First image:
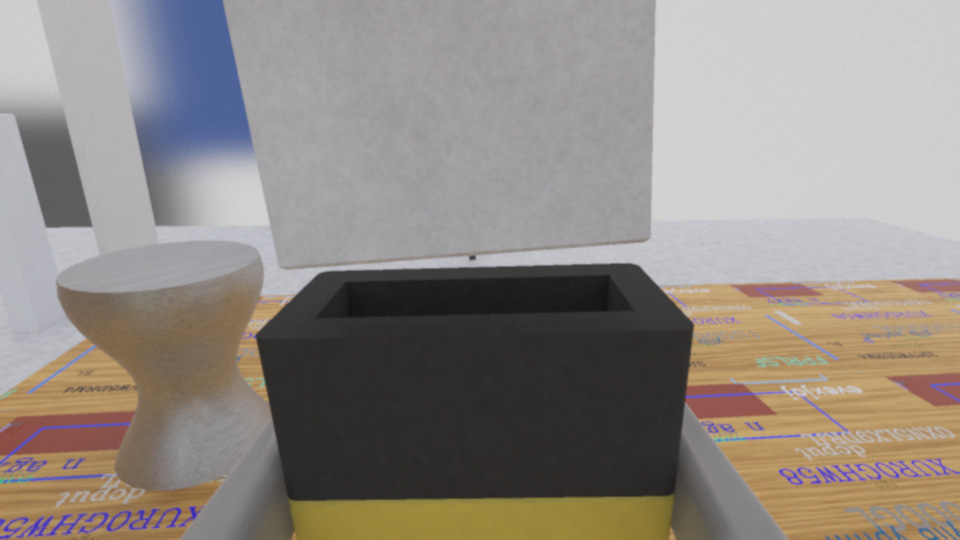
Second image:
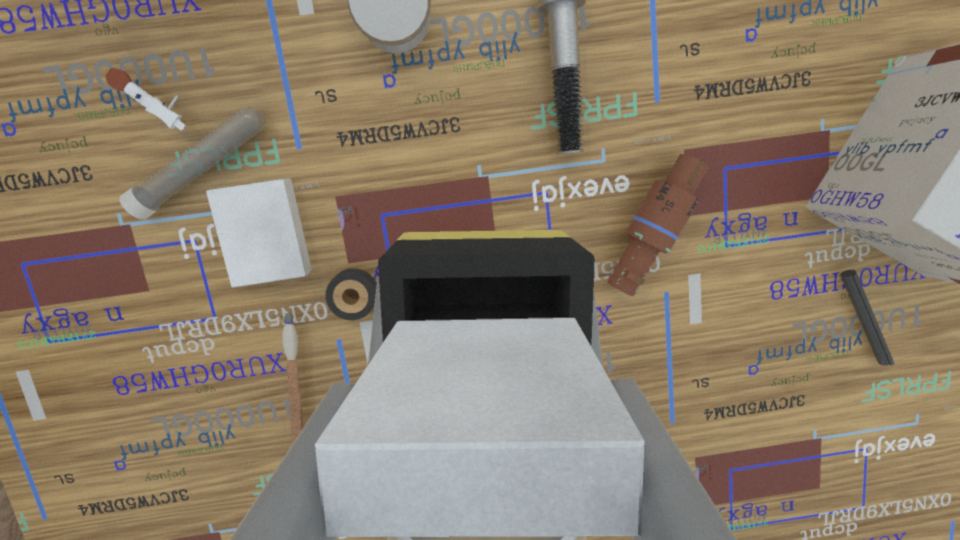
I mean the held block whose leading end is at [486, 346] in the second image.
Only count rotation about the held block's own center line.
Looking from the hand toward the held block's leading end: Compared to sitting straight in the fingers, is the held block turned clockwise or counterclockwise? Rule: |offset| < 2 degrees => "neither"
neither
